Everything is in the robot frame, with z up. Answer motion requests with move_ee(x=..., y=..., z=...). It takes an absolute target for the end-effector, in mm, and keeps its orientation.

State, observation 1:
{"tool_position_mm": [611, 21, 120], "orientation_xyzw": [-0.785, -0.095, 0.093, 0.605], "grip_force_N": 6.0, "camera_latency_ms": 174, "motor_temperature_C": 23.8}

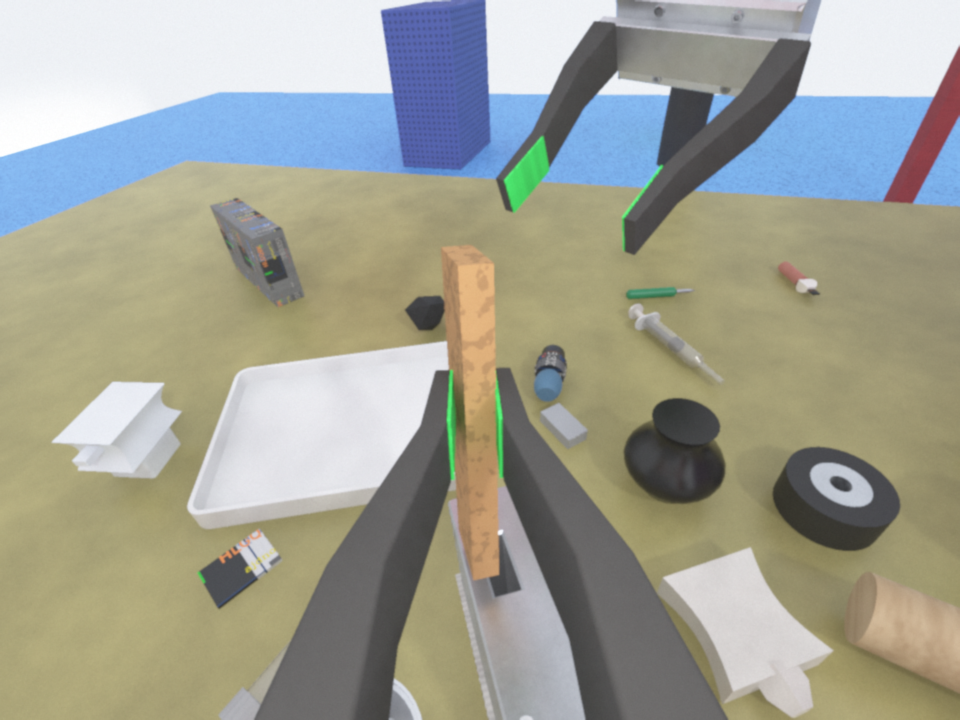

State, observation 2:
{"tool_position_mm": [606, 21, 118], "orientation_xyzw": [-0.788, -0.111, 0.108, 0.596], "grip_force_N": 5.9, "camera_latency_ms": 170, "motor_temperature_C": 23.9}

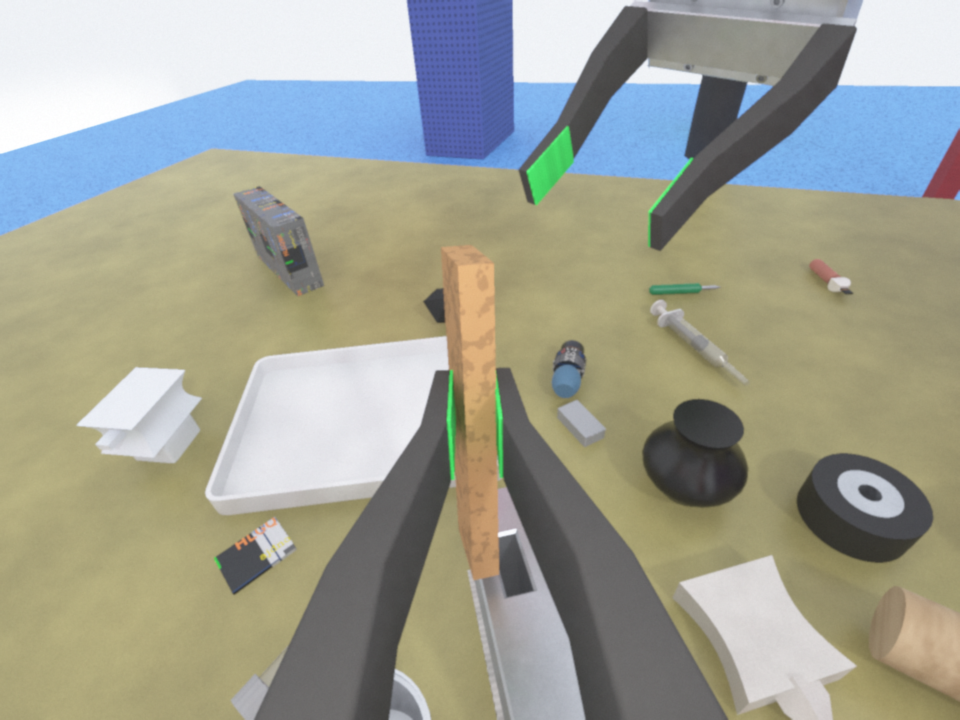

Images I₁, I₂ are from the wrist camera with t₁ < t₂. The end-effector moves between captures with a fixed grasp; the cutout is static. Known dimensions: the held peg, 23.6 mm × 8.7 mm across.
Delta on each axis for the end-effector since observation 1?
[-5, 0, -2]
